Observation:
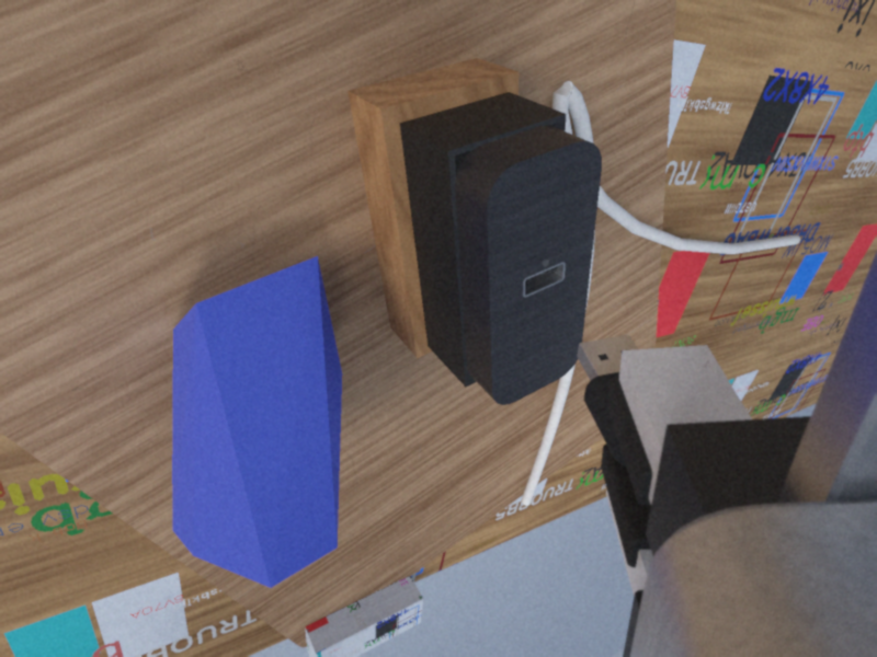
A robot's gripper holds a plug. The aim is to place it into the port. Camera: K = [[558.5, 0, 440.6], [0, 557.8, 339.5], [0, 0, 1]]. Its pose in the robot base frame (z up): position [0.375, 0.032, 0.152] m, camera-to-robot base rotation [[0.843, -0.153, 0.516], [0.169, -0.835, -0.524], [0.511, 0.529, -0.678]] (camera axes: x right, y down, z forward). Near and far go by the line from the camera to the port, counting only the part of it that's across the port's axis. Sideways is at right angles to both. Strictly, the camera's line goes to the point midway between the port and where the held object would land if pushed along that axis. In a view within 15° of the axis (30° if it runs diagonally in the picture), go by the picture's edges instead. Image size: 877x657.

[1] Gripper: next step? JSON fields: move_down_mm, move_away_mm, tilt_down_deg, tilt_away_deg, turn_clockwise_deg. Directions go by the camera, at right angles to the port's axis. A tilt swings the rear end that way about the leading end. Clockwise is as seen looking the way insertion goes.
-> {"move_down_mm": -4.4, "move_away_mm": 0.1, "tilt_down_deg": -16, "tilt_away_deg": 11, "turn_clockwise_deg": -1}
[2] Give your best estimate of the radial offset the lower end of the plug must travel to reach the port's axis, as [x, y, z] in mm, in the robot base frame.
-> [2.4, 3.7, 0.0]
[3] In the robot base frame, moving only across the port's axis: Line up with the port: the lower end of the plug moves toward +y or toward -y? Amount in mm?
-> 3.7 mm +y
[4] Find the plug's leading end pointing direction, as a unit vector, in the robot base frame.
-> [0.30, 0.14, -0.94]
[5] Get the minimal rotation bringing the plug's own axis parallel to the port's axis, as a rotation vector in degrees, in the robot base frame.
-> [-8, 18, 0]
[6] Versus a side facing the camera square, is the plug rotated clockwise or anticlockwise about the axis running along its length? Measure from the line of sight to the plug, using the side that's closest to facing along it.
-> clockwise
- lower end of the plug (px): (602, 345)
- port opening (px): (544, 279)
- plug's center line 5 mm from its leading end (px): (611, 360)
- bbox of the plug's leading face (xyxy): [576, 333, 628, 356]
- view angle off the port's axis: 51°
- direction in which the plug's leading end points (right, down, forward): [-0.20, -0.67, 0.72]
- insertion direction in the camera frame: [-0.51, -0.53, 0.68]
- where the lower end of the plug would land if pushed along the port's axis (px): (533, 293)
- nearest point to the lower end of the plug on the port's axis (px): (614, 330)
